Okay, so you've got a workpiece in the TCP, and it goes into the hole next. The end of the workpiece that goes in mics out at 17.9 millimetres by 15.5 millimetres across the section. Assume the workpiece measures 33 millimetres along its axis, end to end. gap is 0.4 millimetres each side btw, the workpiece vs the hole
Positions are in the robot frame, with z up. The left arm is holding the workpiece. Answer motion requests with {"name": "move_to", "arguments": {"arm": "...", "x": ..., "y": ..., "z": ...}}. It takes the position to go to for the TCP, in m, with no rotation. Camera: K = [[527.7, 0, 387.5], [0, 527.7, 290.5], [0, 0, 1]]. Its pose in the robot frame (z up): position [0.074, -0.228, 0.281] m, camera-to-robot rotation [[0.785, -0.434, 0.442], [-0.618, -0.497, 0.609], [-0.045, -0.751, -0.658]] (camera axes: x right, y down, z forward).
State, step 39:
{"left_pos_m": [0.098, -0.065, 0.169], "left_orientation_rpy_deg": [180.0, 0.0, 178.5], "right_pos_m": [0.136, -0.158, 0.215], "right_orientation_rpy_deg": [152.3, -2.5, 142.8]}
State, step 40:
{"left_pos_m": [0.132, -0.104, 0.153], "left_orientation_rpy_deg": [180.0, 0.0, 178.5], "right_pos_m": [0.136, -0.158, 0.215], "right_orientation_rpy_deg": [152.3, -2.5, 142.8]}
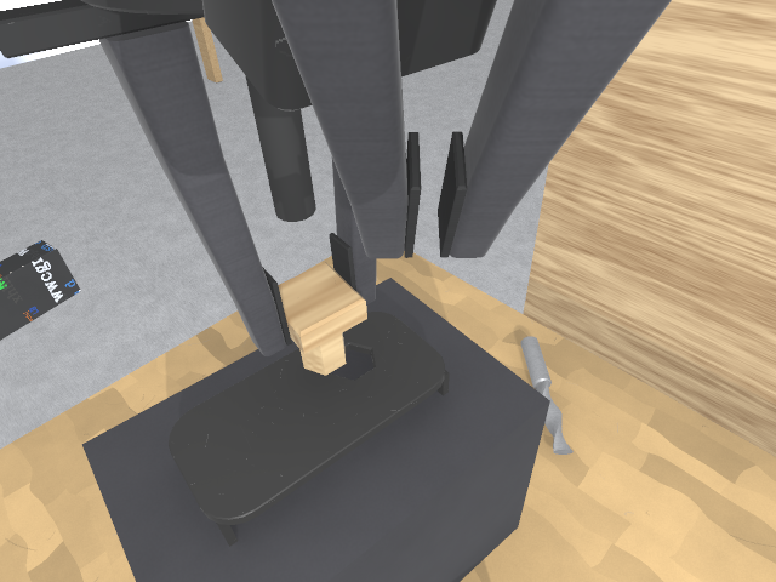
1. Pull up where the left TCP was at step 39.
[0.098, -0.065, 0.169]

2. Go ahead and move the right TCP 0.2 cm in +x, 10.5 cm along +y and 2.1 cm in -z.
{"name": "move_to", "arguments": {"arm": "right", "x": 0.138, "y": -0.053, "z": 0.194}}

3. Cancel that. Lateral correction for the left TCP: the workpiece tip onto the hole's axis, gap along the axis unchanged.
{"name": "move_to", "arguments": {"arm": "left", "x": 0.142, "y": -0.106, "z": 0.153}}
